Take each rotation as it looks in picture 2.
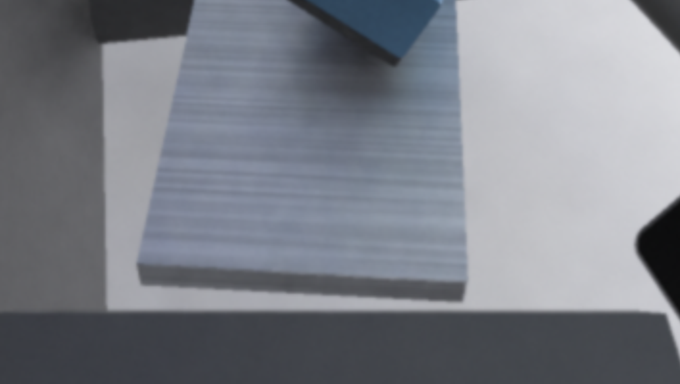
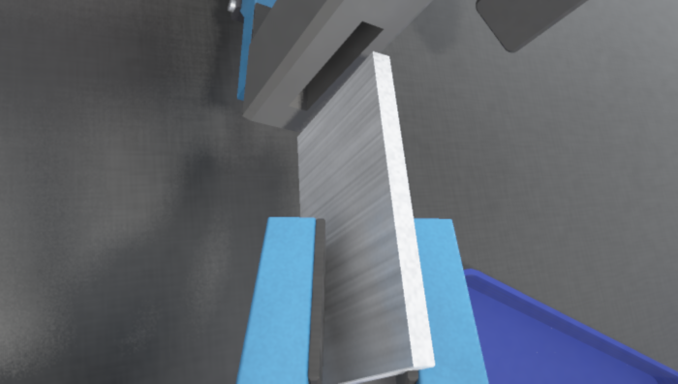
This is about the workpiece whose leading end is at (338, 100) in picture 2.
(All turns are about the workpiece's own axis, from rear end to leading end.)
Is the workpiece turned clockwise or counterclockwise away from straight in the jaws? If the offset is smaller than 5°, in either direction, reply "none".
clockwise
